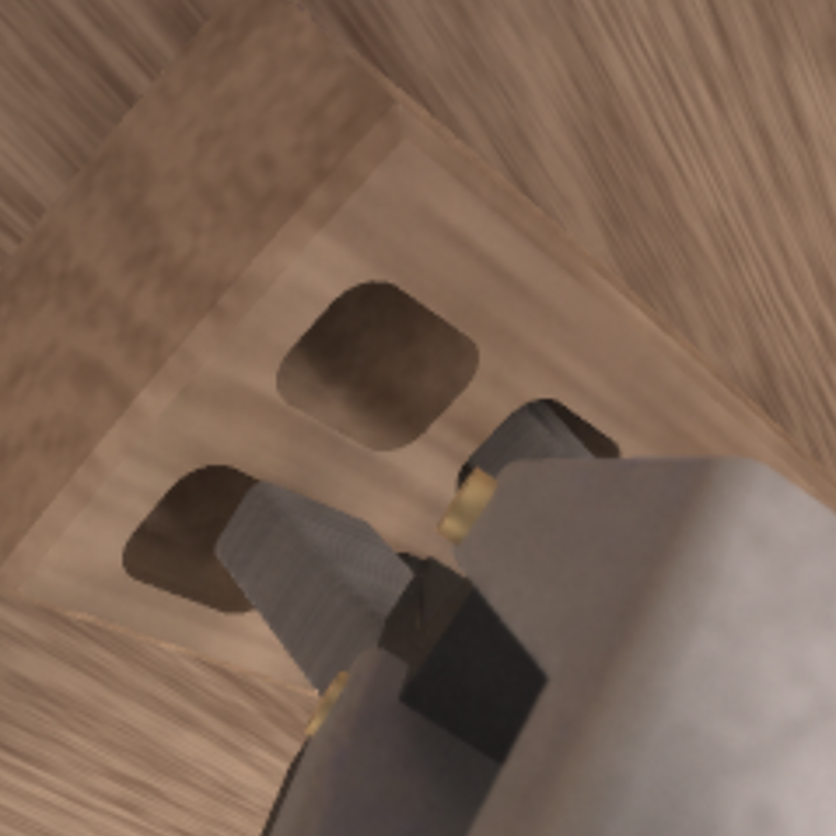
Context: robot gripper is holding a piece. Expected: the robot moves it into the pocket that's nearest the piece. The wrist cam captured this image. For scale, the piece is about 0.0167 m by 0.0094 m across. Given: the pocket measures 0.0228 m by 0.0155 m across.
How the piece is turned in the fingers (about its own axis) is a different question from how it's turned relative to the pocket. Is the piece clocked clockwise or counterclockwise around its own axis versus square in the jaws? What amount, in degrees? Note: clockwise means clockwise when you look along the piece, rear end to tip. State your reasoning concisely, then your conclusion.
Across its tip, its midline runs from (272, 568) to (313, 504)
Square in the fingers, that would run from (272, 568) to (313, 504)
So it's rolled about 0°
=> 0°

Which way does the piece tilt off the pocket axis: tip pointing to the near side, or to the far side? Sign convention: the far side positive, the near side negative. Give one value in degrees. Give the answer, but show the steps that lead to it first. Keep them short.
If it were straight, the piece would be seen about 51° from end-on
It's seen about 40° from end-on
Its rear end leans 51 - 40 = 11° to the near side, so its tip points to the far side
=> +11

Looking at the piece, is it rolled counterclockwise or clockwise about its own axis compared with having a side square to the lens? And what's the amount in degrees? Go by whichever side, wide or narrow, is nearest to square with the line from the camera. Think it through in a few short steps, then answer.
Across its tip, its midline runs from (272, 568) to (313, 504)
Square to the camera, that would run from (262, 561) to (323, 512)
So it's rolled about 24° counterclockwise
=> counterclockwise, 24°

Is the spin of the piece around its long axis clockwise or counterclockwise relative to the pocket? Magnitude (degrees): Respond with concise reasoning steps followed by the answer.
Across its tip, its midline runs from (272, 568) to (313, 504)
Matched to the pocket, that would run from (269, 567) to (316, 506)
So it's rolled about 6° counterclockwise
=> counterclockwise, 6°

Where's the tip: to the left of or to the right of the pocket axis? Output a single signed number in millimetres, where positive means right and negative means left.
+5.9

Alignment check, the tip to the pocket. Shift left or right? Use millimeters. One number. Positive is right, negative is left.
-5.9

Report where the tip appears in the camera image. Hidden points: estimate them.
(292, 536)

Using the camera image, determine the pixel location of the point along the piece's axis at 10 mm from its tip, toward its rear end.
(333, 587)

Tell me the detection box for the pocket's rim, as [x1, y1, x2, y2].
[123, 465, 326, 613]

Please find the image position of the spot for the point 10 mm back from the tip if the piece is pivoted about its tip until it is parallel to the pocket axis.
(336, 601)

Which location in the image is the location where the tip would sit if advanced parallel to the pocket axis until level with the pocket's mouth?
(280, 518)

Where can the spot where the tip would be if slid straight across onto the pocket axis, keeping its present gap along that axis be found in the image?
(239, 561)
